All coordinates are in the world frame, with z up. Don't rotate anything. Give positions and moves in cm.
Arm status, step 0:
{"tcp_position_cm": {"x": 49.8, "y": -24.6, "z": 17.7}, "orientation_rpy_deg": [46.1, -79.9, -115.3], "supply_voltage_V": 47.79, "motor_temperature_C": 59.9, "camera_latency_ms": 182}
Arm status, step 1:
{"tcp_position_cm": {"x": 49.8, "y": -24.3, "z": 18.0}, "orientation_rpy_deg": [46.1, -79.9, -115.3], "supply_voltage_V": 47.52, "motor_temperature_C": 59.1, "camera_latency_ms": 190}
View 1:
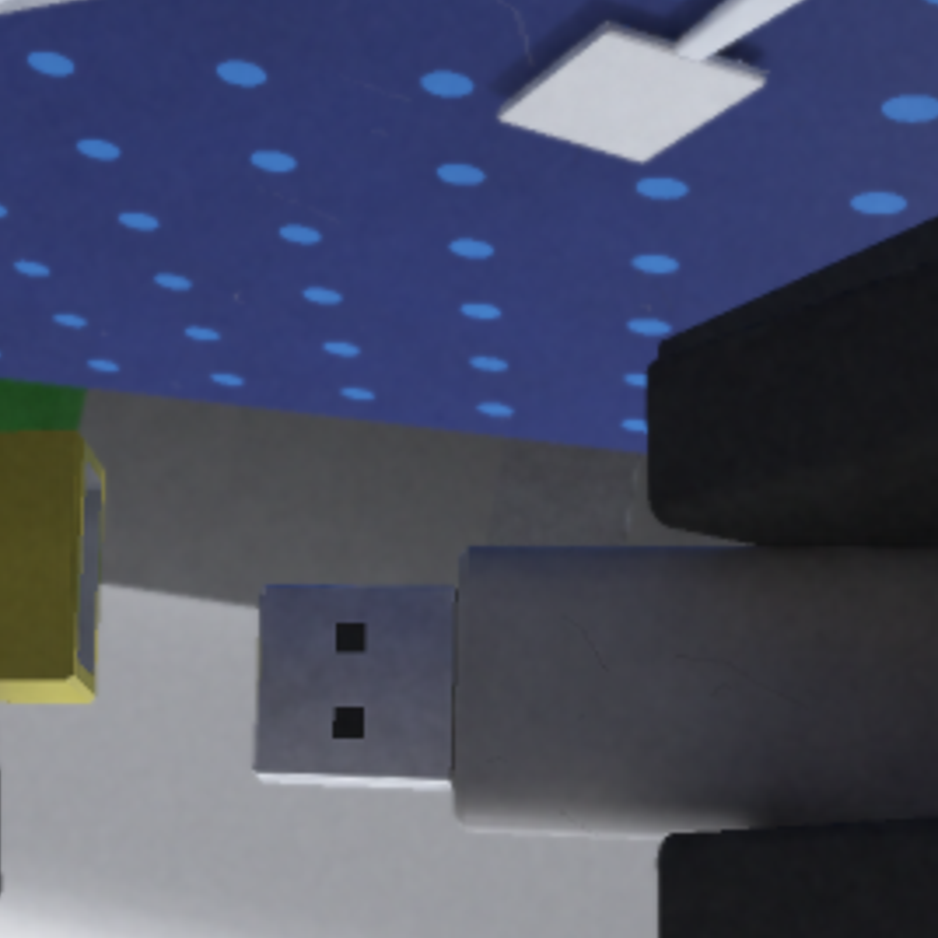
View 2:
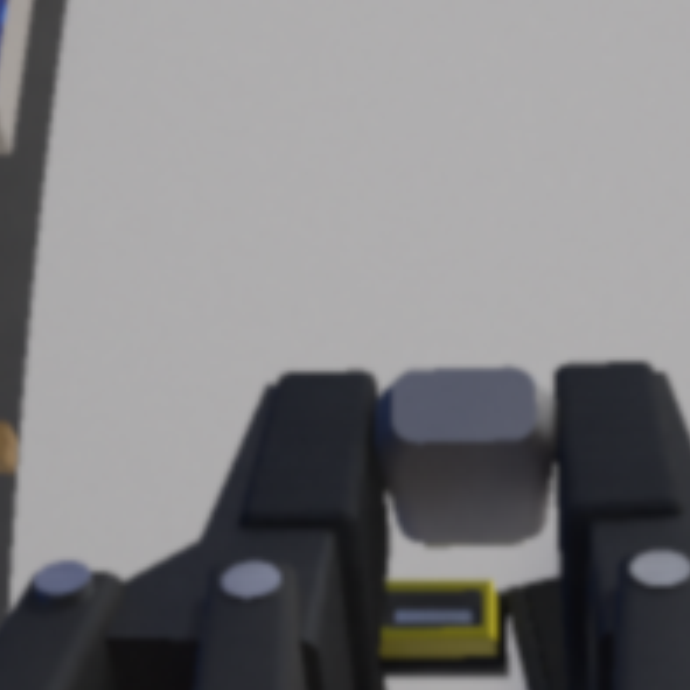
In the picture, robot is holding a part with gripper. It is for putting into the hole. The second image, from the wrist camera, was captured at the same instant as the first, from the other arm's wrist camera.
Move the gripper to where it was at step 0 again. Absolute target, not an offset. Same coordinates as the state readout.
{"x": 49.8, "y": -24.6, "z": 17.7}
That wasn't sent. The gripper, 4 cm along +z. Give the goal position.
{"x": 49.8, "y": -24.3, "z": 22.0}
